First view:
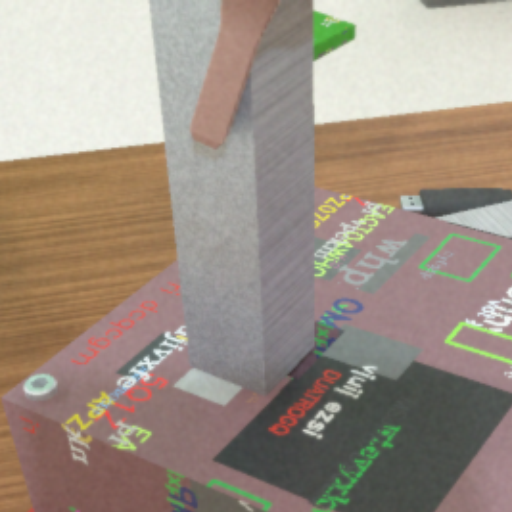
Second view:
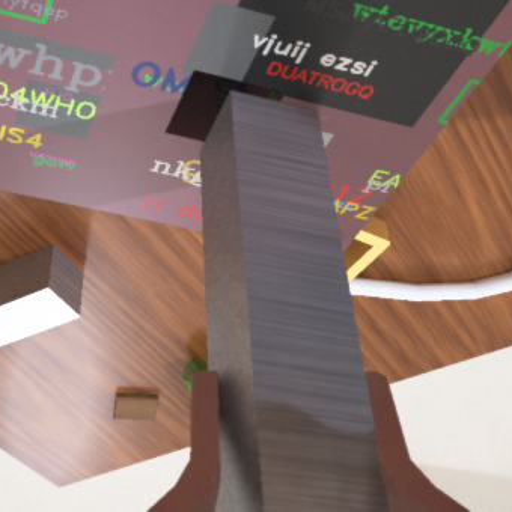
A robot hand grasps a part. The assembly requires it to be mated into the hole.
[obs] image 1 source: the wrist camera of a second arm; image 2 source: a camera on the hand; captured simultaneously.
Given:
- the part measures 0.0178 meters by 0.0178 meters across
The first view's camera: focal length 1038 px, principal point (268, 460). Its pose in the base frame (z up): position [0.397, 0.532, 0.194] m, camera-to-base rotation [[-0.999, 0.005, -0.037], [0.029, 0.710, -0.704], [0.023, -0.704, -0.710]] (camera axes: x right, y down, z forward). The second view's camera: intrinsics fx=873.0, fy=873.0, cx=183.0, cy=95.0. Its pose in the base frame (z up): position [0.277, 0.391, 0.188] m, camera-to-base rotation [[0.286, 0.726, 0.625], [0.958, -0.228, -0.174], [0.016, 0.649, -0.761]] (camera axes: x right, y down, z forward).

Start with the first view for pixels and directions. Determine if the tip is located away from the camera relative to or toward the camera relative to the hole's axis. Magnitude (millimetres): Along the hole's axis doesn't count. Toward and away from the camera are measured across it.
Toward, 5.1 mm
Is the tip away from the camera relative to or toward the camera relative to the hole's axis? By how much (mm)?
Toward, 5.1 mm
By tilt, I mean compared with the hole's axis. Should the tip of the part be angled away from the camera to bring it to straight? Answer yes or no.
no
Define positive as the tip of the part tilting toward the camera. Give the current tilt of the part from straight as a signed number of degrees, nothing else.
-2
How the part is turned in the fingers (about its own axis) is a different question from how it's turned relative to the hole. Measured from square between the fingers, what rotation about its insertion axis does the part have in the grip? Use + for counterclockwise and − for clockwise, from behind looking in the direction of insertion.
-19°
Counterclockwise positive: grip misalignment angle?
-19°
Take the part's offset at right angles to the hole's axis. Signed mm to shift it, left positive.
-6.3 mm
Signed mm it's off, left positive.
6.3 mm
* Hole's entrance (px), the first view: (283, 341)
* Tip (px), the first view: (252, 356)
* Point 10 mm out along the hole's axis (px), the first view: (281, 299)
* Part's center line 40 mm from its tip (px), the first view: (242, 170)
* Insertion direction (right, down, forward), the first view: [0.05, 0.74, 0.67]
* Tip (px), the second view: (257, 131)
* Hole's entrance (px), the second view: (223, 113)
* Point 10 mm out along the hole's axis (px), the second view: (224, 152)
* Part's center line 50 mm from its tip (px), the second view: (282, 366)
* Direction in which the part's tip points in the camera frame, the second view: [-0.02, -0.69, 0.72]
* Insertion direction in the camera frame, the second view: [0.01, -0.71, 0.70]
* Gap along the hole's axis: 0.6 mm
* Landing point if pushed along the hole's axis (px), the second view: (257, 129)
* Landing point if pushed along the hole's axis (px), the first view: (252, 358)
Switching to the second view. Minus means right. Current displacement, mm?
-6.3 mm
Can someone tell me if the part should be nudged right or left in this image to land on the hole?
It should be nudged left.
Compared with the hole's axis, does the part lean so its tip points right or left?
Left
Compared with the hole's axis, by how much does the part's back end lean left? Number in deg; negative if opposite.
-2
